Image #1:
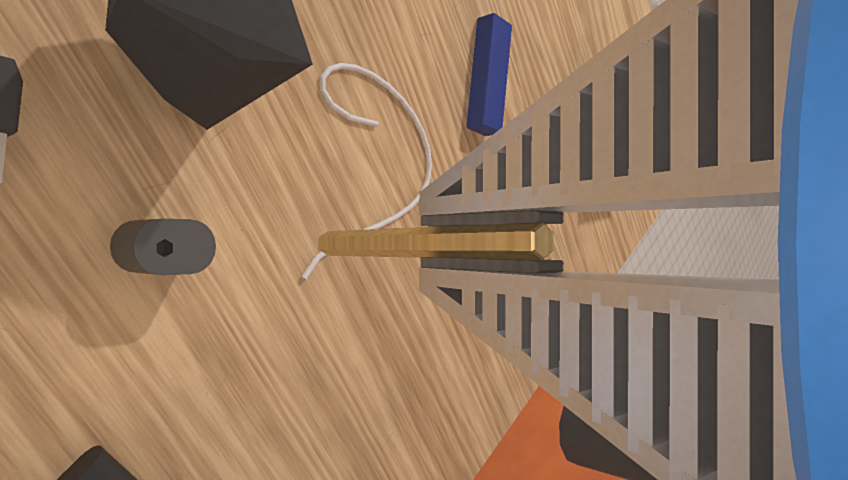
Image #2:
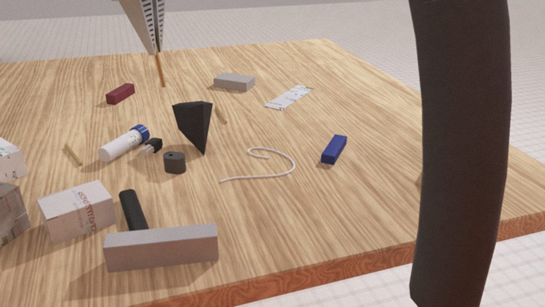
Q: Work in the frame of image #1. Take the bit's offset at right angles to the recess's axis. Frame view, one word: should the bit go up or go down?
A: down
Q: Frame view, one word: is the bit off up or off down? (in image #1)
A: up
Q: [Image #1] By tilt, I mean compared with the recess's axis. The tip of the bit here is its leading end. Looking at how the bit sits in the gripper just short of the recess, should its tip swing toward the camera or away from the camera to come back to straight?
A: Its tip should swing 8° toward the camera.
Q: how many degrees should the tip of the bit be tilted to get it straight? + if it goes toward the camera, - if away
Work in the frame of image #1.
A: +8°
